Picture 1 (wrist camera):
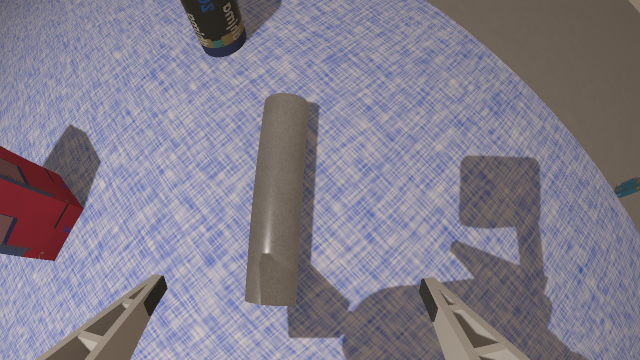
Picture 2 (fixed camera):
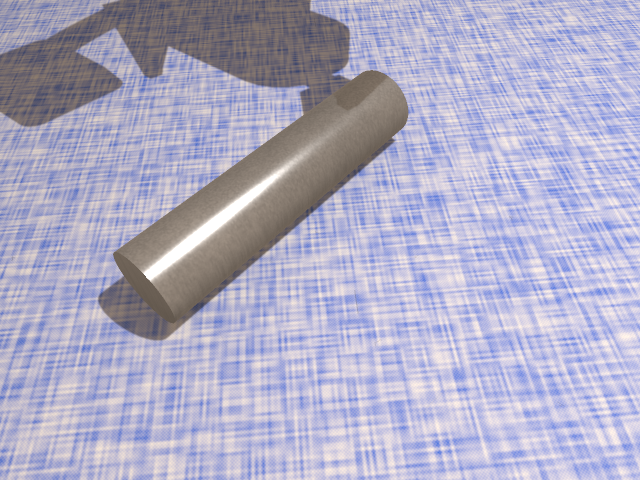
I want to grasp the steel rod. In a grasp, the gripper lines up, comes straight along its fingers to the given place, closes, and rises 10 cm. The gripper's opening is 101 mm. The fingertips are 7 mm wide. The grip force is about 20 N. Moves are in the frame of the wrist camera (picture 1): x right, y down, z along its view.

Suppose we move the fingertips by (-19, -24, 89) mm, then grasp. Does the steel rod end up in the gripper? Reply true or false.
false

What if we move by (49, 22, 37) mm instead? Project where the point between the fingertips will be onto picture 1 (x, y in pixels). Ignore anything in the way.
(392, 302)
